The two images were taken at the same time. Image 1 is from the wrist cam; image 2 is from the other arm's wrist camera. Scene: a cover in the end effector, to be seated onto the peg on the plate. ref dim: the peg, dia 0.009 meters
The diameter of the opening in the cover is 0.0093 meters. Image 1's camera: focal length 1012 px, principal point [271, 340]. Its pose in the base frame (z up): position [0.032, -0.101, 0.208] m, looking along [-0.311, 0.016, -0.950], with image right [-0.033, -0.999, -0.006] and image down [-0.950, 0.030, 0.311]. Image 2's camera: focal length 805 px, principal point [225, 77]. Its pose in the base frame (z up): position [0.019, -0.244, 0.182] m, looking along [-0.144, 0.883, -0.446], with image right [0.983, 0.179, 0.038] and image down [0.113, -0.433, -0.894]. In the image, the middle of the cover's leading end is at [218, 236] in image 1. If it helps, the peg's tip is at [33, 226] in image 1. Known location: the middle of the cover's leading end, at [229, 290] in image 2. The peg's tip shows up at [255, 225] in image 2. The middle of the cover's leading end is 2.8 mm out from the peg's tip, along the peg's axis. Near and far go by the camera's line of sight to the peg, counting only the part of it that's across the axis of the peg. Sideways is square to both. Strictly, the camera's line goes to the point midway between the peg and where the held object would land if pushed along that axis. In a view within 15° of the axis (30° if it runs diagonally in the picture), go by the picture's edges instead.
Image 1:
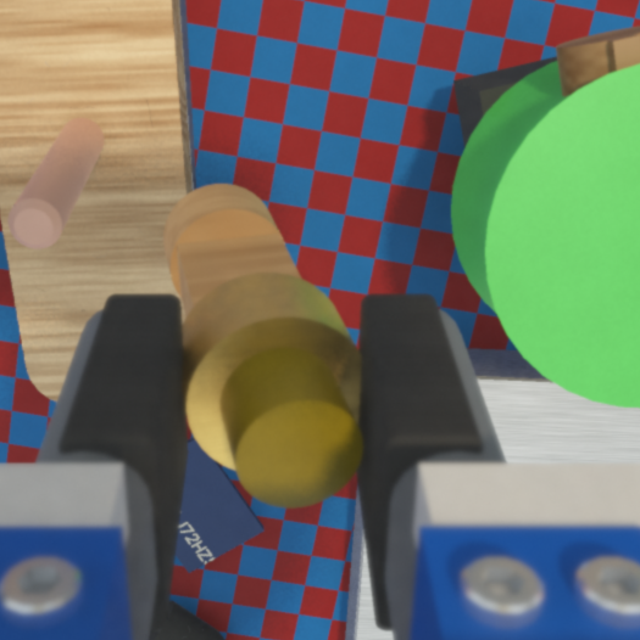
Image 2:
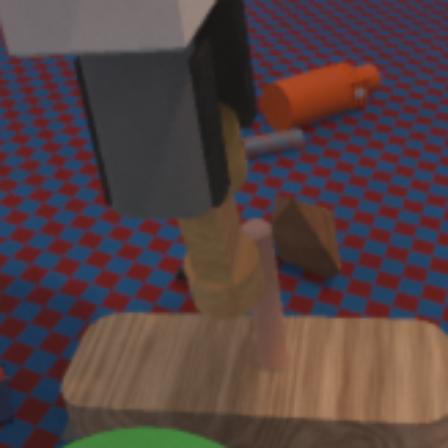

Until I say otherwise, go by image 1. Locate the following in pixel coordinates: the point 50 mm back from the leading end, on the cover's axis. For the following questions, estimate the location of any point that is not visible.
[277, 394]
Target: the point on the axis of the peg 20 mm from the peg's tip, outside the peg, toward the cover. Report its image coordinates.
[5, 276]
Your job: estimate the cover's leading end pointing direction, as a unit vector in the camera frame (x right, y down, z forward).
[-0.19, -0.47, 0.86]
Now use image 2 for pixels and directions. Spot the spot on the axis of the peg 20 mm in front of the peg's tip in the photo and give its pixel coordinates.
[246, 164]
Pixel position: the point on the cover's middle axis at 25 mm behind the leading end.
[210, 218]
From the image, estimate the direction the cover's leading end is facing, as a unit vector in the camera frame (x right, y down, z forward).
[0.18, 0.80, 0.57]
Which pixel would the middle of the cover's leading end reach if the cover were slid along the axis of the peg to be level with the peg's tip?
[230, 299]
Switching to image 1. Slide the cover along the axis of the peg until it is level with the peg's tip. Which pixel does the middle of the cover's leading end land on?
[219, 229]
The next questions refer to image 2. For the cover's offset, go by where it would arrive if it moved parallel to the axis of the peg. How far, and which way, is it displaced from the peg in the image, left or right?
9.3 mm left
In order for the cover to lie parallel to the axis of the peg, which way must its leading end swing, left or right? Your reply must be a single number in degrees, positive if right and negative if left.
-3.7
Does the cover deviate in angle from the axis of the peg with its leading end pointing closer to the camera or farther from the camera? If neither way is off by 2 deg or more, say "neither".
farther
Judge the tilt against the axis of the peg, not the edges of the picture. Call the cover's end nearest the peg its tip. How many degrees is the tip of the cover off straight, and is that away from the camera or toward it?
10.1°, away from the camera
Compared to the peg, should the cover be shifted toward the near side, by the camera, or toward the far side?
Toward the far side, 29.4 mm.
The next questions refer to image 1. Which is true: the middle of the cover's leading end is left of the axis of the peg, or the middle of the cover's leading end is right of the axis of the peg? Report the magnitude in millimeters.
right, 28.9 mm
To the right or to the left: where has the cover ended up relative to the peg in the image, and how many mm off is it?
To the right, 28.9 mm
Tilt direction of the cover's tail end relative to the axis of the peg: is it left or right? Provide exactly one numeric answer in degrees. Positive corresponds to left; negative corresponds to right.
-10.2
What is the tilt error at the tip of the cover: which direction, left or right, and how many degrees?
Left, 10.2°
